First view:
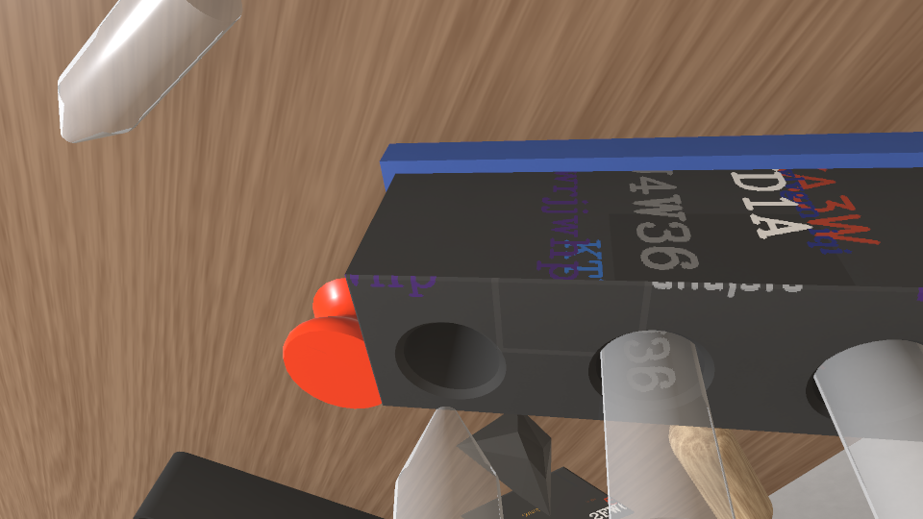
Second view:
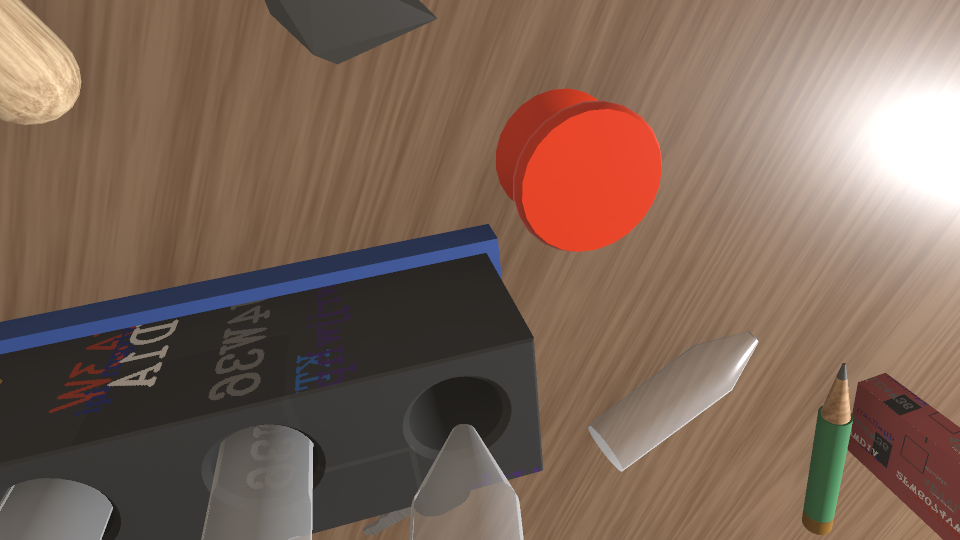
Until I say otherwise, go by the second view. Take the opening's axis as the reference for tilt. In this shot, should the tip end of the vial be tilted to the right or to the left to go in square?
It should be tilted to the left.

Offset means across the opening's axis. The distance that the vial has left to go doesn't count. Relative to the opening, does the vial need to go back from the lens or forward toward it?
Back from the lens, 6.9 mm.

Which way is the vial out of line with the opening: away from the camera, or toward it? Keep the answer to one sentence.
It is out of line toward the camera.

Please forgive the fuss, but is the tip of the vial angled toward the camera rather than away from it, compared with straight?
Yes

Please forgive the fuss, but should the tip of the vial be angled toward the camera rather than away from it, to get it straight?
No
